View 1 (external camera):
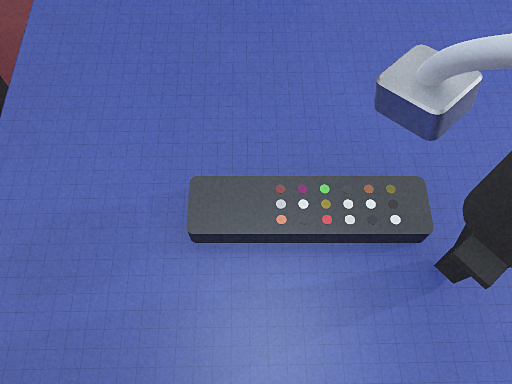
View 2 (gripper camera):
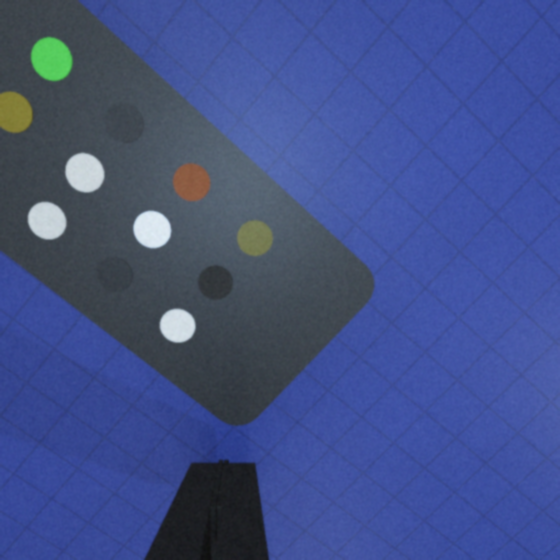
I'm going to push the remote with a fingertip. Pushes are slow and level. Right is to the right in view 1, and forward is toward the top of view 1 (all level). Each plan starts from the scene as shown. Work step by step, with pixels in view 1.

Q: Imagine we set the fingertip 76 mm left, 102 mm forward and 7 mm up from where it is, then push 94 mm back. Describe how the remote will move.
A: Center of mass: (307, 209)
Path: (330, 137) to (341, 252)
Looking along the push, its line passes 21 mm left of the center of mass.
Pushing on the left turns it clockwise.
Answer: It slides, and turns clockwise by about 40° (seen from above).

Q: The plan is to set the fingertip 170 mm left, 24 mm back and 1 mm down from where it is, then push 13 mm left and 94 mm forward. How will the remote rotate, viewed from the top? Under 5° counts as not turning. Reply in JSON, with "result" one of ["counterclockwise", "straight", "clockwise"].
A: Center of mass: (307, 209)
Path: (203, 302) to (193, 178)
Looking along the push, its line passes 81 mm left of the center of mass.
Pushing on the left turns it clockwise.
Answer: {"result": "clockwise"}
